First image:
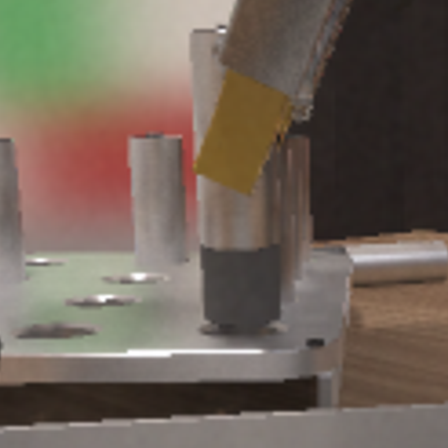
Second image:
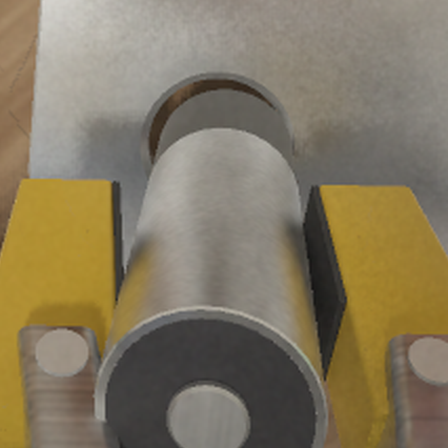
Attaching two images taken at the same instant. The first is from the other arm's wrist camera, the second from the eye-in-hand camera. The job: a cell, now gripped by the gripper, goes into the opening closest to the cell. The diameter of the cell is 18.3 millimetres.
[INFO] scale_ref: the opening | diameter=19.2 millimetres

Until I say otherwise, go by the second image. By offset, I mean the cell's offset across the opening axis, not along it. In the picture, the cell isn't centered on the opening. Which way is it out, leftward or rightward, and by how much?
Rightward, 0.9 mm
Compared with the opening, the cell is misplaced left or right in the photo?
Right
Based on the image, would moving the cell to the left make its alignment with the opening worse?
No
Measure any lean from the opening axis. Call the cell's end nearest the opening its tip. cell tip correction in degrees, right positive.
-5.4
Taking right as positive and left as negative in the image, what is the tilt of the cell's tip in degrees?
5.4°
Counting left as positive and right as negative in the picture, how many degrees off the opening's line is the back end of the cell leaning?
5.4°
